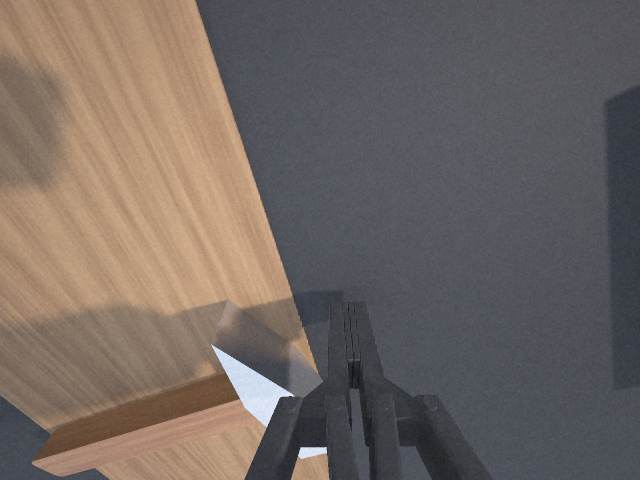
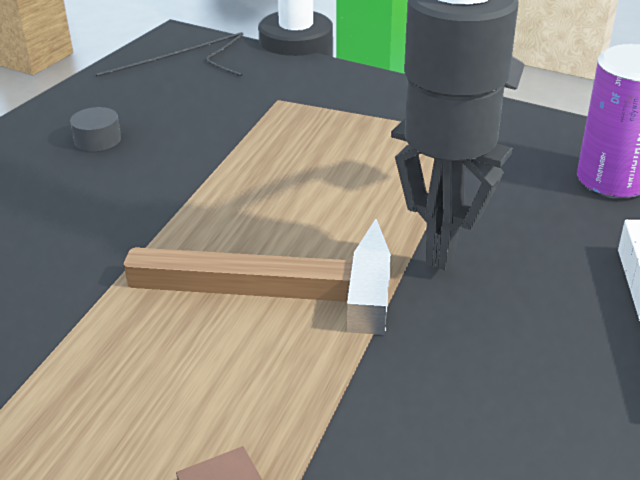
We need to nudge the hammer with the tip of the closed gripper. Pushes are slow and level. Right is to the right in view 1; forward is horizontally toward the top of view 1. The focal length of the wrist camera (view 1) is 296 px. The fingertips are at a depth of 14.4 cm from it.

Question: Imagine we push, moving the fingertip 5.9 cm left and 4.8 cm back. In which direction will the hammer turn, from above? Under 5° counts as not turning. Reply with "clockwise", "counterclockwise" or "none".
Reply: counterclockwise

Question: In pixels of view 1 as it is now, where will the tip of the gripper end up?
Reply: (240, 376)

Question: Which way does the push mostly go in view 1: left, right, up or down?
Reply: left
